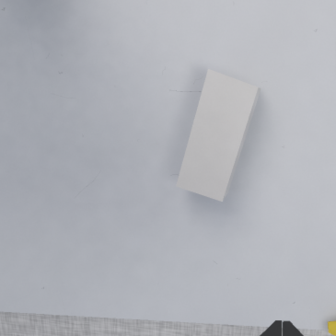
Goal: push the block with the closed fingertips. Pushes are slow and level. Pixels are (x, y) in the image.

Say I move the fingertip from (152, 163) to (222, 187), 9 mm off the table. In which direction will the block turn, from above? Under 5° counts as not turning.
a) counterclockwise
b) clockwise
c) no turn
a
